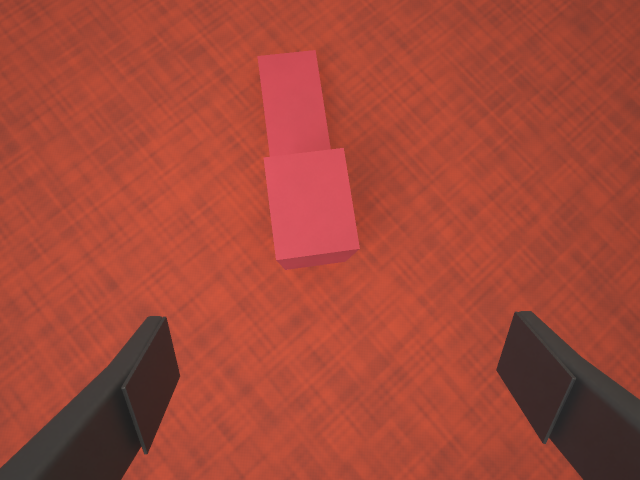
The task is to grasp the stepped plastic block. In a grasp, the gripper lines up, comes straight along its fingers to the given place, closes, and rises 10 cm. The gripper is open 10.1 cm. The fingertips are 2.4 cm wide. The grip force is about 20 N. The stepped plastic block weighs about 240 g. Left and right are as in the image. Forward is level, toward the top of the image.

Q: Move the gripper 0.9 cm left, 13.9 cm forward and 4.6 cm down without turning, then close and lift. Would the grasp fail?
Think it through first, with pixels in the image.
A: Open fingertips: (210, 43) and (412, 45)
Their height above the table: 10.0 cm
Way in: clear.
Between the pads: nothing. They close 3.9 cm to the side of it.
Answer: Yes.

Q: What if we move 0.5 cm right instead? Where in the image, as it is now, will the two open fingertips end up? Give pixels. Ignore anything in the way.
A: (189, 347) and (519, 341)

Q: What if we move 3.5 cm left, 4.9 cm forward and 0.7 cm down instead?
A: (86, 196) and (381, 195)
